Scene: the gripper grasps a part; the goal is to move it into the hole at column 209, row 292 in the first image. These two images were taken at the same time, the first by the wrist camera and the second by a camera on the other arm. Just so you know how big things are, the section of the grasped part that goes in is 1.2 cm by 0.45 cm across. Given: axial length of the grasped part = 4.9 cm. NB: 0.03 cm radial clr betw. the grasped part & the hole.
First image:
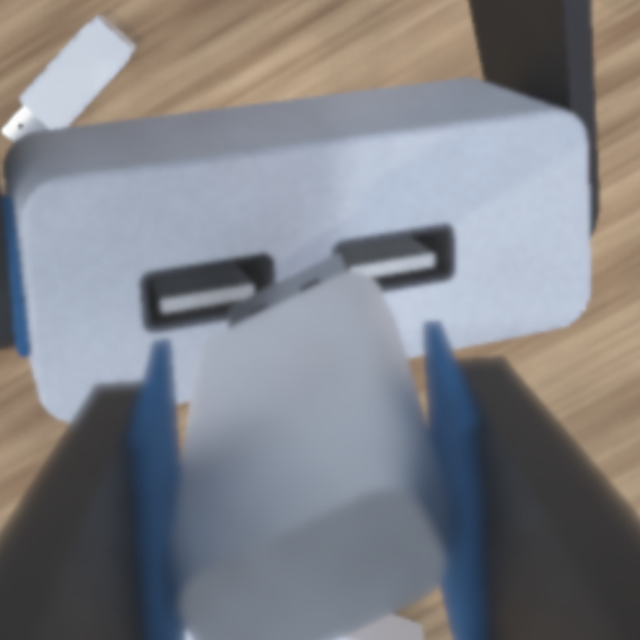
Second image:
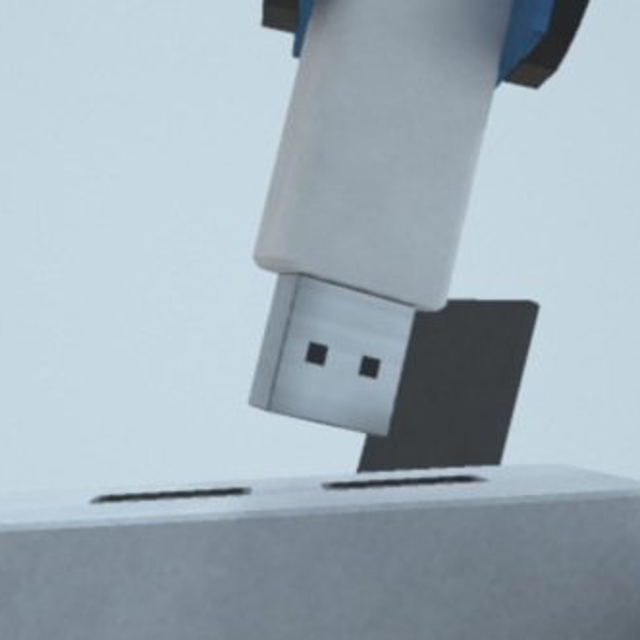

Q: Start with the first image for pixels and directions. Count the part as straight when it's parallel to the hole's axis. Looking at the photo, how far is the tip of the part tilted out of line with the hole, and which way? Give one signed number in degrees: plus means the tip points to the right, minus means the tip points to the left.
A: 17°
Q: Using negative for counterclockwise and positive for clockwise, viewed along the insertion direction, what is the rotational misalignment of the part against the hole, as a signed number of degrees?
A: -23°
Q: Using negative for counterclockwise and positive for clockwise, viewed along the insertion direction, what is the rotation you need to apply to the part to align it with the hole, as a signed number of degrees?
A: +23°
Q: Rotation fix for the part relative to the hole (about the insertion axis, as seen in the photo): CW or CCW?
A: CW
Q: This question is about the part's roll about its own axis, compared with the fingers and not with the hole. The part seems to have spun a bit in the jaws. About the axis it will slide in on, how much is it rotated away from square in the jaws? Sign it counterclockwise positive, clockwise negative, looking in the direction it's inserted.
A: 23°
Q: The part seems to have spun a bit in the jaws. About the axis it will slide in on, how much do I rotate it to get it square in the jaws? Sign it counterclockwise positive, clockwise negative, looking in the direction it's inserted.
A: -23°
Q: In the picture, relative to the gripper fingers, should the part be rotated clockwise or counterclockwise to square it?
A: It should be rotated clockwise.
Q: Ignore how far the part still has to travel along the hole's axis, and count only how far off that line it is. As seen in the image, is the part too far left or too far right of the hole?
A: Too far right
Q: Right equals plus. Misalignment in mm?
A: 7.1 mm
